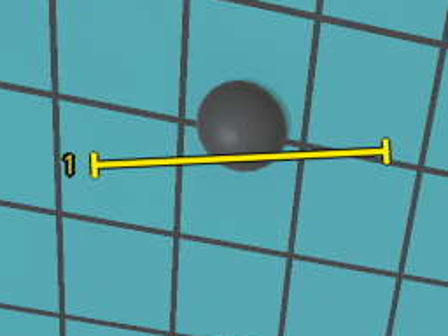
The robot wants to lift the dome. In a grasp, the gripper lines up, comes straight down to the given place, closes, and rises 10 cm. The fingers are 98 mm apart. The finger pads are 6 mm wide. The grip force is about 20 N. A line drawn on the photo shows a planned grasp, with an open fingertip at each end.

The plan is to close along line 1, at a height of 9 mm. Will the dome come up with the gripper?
No.
